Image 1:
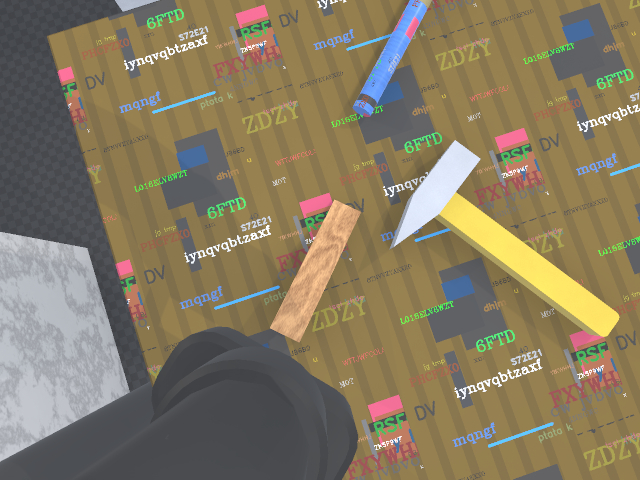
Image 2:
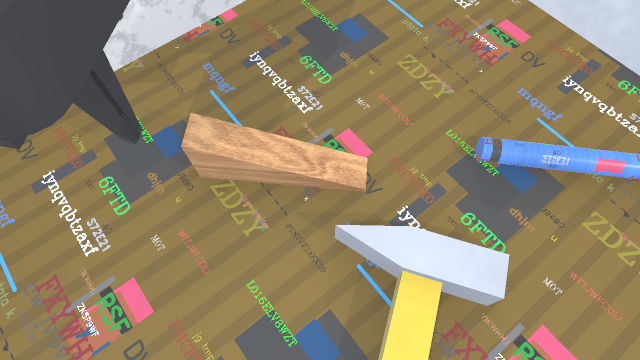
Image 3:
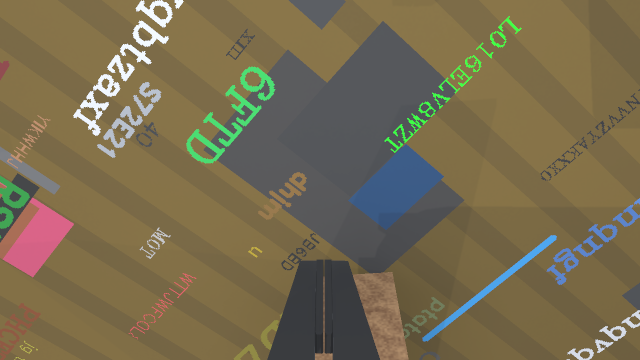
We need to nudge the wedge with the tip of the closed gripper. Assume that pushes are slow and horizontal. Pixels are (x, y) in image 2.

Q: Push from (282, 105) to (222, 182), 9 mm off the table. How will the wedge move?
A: It slides, and turns counterclockwise by about 30° (seen from above).
